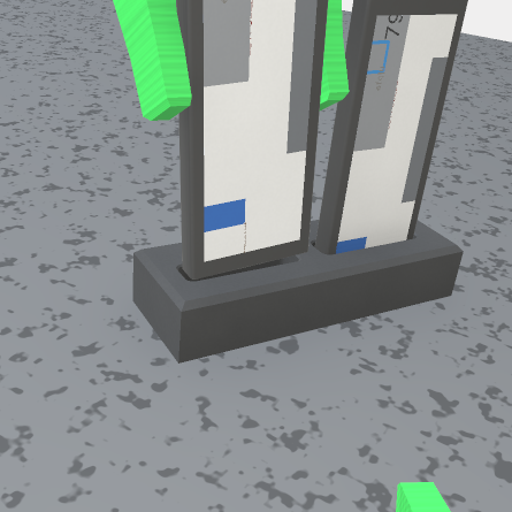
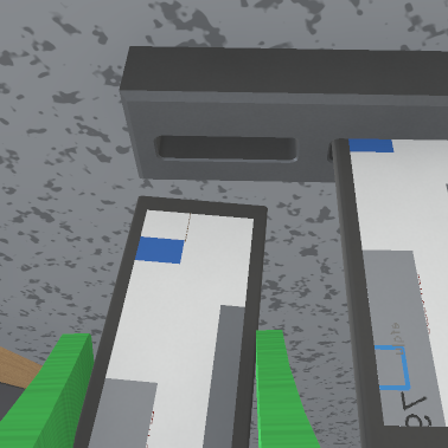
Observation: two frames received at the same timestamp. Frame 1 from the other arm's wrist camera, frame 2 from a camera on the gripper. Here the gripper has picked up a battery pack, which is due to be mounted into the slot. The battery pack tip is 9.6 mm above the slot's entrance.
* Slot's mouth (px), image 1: (240, 262)
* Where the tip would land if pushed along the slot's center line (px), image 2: (205, 181)
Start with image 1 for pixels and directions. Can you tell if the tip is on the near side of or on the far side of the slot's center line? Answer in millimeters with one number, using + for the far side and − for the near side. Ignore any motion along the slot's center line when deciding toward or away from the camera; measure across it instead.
-15.6
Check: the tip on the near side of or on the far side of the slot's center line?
Near side
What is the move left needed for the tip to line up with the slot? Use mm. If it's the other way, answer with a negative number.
1.8
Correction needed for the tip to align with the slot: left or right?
Left
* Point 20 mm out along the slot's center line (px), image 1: (246, 202)
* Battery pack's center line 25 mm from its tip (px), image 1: (249, 176)
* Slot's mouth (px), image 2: (227, 149)
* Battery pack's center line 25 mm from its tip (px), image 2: (189, 286)
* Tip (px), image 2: (203, 207)
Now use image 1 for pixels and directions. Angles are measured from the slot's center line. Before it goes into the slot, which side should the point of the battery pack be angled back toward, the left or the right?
It should be angled back toward the left.
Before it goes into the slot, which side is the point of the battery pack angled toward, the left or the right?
It's angled toward the right.
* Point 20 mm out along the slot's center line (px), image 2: (223, 209)
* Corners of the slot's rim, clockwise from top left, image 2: (154, 136), (298, 139), (296, 161), (158, 159)
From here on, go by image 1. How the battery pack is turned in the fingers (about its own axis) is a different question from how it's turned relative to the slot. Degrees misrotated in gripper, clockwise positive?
+2°
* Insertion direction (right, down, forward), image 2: [0.02, -0.77, 0.64]
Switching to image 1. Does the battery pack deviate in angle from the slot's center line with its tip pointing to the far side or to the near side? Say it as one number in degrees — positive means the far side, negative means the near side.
1
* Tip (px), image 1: (246, 260)
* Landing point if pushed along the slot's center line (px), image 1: (243, 289)
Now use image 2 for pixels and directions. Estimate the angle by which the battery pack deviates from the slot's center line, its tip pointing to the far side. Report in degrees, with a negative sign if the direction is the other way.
1
